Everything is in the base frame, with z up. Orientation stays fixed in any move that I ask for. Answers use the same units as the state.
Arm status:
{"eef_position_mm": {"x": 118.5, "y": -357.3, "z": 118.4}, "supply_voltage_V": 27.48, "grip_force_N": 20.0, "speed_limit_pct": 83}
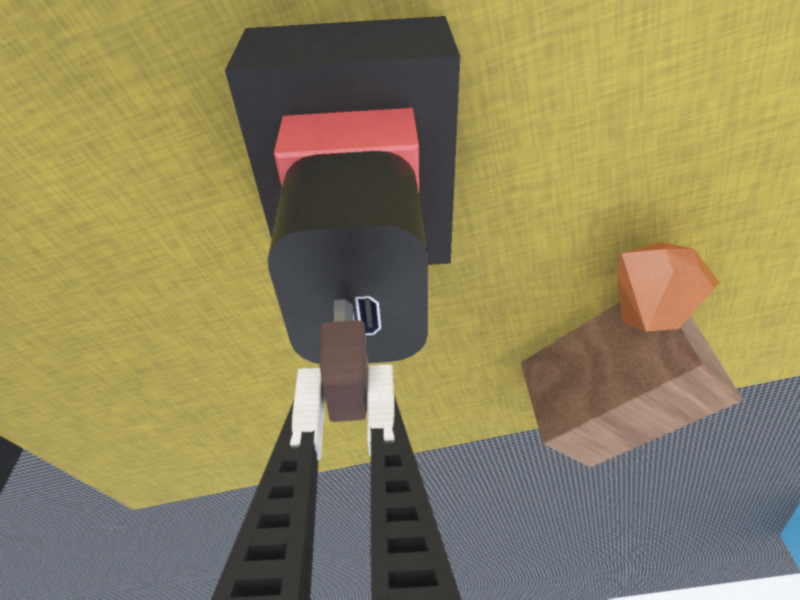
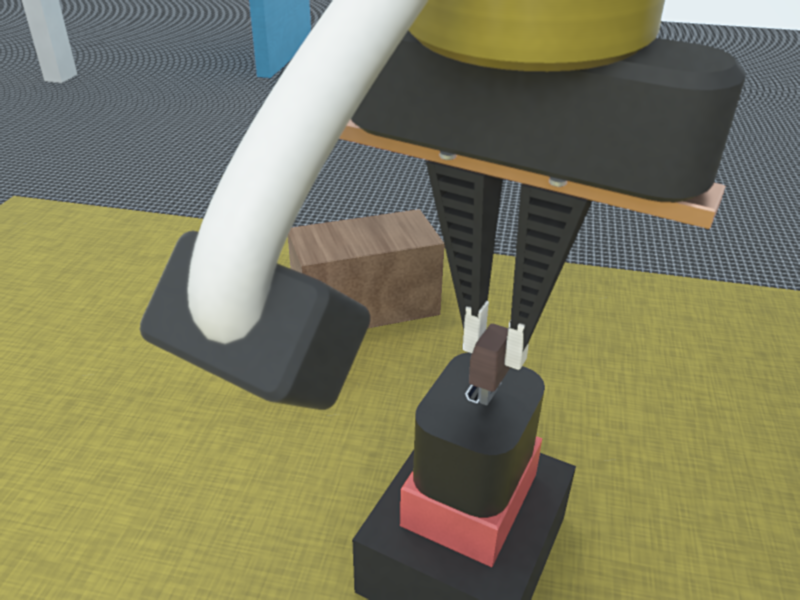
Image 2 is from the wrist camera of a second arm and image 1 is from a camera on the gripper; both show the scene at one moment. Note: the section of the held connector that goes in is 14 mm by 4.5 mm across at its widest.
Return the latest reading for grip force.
20.0 N

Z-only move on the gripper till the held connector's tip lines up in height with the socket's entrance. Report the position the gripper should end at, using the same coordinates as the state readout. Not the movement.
{"x": 118.5, "y": -357.3, "z": 114.7}
